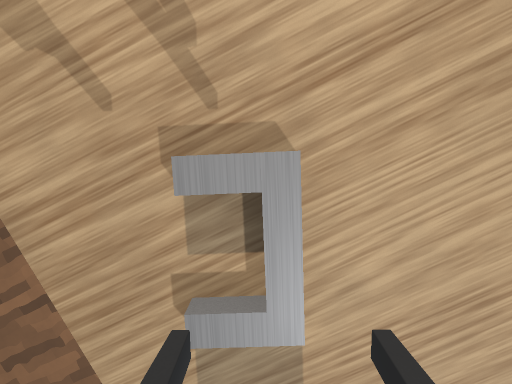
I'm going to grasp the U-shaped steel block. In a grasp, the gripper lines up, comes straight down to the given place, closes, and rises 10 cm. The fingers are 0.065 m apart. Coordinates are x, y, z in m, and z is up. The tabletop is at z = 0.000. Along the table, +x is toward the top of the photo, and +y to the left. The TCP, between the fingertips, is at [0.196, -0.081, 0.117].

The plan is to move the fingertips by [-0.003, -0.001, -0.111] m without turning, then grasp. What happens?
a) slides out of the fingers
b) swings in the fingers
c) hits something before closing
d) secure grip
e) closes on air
d

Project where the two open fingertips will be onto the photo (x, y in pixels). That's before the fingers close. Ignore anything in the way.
[227, 249] and [314, 249]

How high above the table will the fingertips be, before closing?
0.007 m

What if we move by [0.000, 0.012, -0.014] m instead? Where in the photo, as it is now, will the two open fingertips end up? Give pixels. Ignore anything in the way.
[169, 322] and [327, 321]
